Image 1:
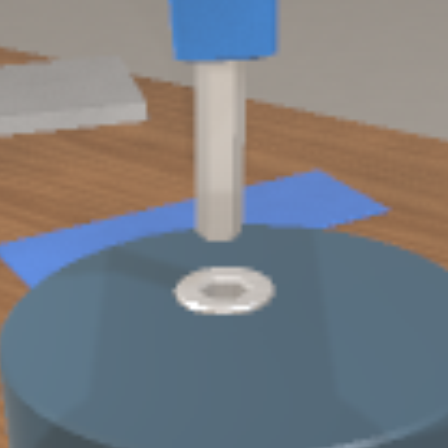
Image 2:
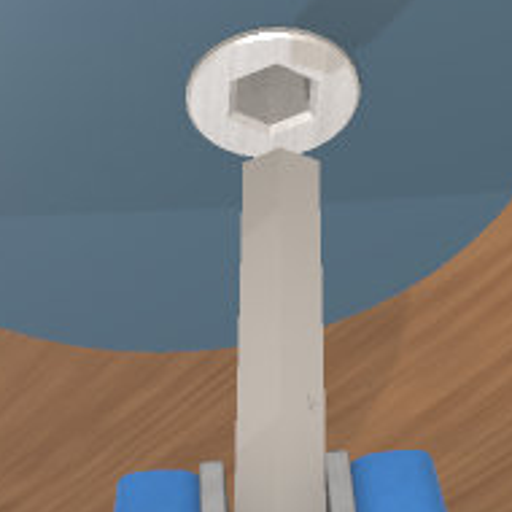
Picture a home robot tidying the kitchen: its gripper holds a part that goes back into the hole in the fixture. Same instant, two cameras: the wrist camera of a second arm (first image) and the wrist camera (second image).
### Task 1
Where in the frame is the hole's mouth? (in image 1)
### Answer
(224, 287)
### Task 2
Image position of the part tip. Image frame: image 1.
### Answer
(218, 233)
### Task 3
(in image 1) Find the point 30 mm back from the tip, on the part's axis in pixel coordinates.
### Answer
(221, 80)
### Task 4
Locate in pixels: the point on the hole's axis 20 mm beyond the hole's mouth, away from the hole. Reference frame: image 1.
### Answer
(221, 189)
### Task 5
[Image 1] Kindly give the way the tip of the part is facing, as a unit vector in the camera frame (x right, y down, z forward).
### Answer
[-0.01, 0.83, 0.55]
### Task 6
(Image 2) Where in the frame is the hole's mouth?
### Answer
(273, 100)
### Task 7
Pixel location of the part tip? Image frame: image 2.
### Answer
(281, 171)
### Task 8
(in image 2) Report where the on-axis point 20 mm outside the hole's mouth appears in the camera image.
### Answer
(288, 243)
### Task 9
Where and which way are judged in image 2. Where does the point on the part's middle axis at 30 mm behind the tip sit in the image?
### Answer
(281, 431)
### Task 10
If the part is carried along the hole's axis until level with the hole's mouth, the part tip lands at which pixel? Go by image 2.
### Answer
(273, 95)
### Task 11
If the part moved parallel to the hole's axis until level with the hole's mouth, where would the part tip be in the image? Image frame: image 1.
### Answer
(220, 287)
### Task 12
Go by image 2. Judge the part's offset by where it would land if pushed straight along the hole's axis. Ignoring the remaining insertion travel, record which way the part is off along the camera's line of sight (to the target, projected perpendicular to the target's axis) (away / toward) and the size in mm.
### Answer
Toward, 0.8 mm
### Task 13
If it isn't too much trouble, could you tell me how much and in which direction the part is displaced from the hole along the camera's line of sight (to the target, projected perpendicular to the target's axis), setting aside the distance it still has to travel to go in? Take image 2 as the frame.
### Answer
0.8 mm toward the camera
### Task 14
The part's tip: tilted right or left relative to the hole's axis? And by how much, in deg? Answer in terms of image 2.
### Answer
Right, 4°
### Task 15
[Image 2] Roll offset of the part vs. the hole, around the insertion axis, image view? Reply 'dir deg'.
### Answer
ccw 7
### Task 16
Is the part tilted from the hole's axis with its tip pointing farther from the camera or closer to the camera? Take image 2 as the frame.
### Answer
Closer
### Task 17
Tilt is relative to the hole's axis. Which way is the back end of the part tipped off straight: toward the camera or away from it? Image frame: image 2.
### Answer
The back end is tipped away from the camera.
